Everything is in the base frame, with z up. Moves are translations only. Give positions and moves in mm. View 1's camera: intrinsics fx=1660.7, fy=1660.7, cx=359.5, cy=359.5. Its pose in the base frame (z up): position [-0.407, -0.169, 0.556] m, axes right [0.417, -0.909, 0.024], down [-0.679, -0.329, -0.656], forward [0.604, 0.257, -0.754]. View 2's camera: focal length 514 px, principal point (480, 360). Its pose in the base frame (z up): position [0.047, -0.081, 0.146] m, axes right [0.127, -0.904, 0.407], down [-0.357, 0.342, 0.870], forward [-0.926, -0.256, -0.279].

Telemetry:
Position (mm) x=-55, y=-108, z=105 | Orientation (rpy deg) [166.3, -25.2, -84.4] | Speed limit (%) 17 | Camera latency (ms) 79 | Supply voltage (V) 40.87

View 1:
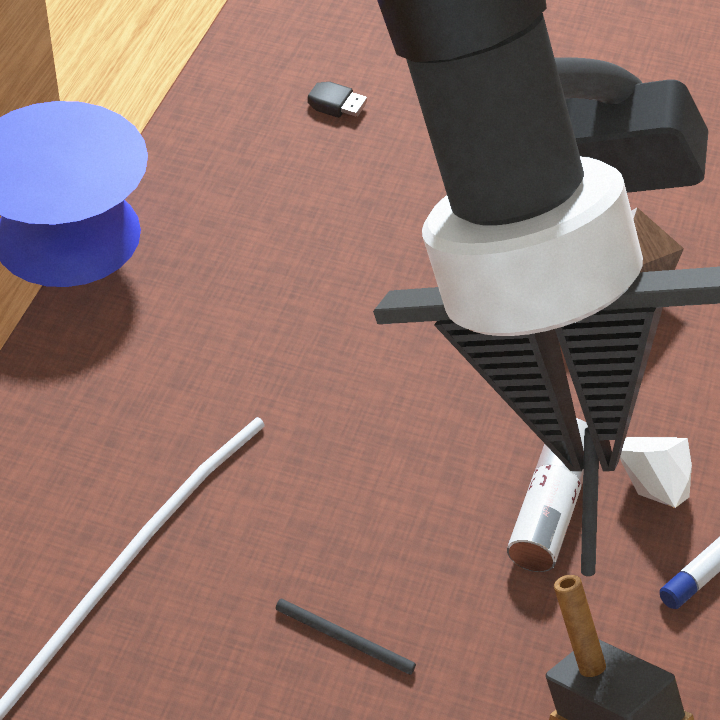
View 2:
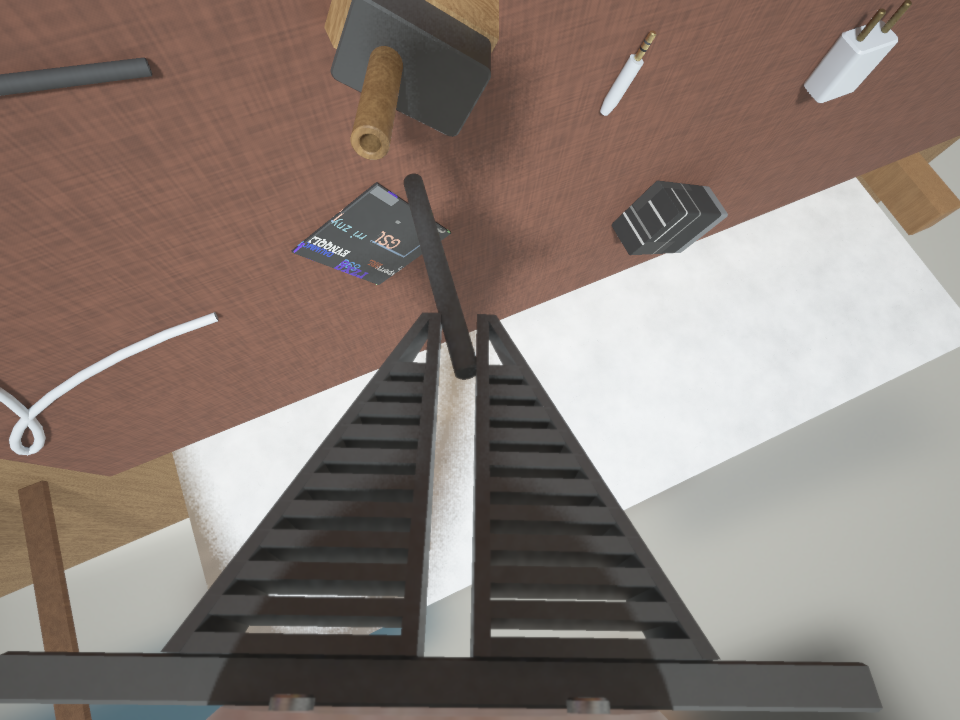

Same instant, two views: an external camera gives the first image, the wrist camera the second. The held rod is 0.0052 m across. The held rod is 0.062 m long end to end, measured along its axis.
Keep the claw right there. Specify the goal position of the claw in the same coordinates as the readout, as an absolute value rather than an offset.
x=-55, y=-108, z=105
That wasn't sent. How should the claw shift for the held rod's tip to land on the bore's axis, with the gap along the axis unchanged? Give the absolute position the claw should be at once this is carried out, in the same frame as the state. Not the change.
x=-52, y=-97, z=99
